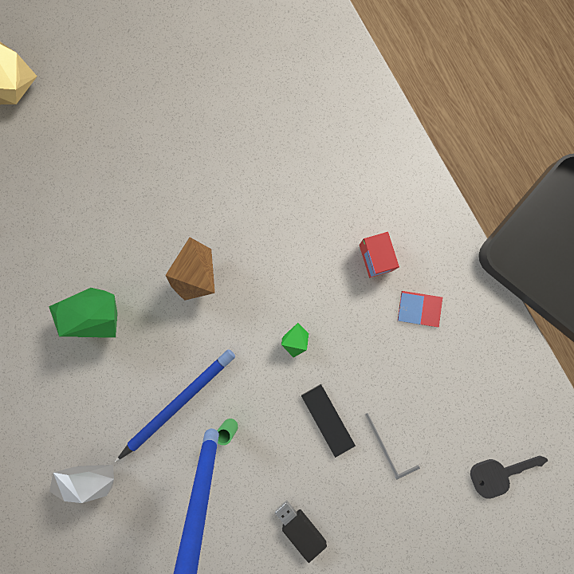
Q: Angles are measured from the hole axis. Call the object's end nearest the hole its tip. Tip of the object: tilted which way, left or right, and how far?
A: 6.9° to the left

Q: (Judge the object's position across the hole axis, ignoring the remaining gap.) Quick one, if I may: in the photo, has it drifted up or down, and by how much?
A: Up, 12 mm

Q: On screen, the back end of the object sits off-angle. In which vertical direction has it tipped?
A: Down

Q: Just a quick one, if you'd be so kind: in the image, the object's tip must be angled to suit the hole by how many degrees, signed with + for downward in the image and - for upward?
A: +18.2°

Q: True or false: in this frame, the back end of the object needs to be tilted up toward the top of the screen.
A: True
